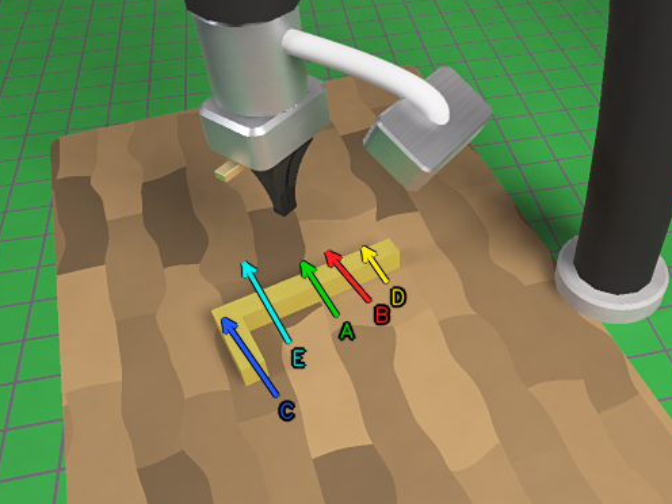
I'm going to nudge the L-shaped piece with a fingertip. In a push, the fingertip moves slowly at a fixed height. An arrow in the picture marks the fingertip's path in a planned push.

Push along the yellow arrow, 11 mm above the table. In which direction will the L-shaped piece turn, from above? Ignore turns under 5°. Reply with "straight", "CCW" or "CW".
CCW
